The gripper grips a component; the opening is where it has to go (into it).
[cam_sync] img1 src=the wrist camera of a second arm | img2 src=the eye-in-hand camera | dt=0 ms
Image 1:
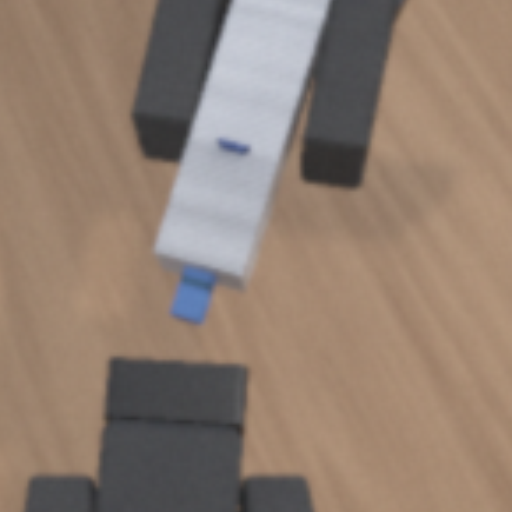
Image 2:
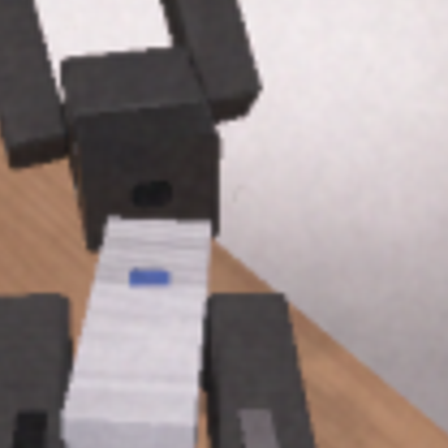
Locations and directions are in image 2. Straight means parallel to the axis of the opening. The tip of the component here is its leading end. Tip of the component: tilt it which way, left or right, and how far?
11° to the left

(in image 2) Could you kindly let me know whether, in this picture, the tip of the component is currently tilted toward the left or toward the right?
The tip is tilted toward the right.

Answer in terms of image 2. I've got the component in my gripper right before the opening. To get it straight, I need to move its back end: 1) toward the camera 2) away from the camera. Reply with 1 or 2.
2
